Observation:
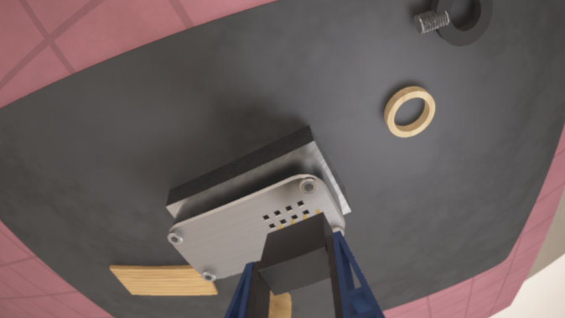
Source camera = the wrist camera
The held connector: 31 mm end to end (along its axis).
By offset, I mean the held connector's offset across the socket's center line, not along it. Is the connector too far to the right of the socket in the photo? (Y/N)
Y
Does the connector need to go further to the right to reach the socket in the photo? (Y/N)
N
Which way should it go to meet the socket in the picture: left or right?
Left
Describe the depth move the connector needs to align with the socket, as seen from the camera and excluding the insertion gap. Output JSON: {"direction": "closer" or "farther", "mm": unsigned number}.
{"direction": "farther", "mm": 2}
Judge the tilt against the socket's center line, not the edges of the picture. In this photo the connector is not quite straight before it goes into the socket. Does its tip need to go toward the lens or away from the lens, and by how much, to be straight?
Toward the lens, 11°
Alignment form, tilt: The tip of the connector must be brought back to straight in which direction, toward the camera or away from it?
The tip must be brought back 11° toward the camera.
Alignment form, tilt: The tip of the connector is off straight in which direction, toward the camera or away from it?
The tip is off straight by 11° away from the camera.
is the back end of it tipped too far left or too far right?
left
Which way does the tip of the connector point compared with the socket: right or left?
Right
